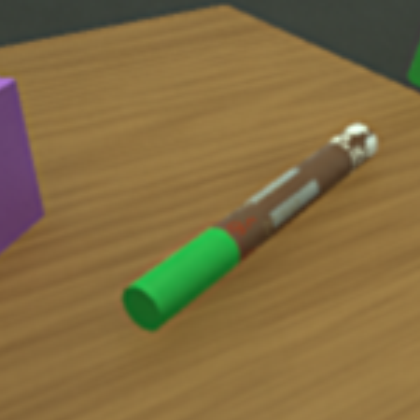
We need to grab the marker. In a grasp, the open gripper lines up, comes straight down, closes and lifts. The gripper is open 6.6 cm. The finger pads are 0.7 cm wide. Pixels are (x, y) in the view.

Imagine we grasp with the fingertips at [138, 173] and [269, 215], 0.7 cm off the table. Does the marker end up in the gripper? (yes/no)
no
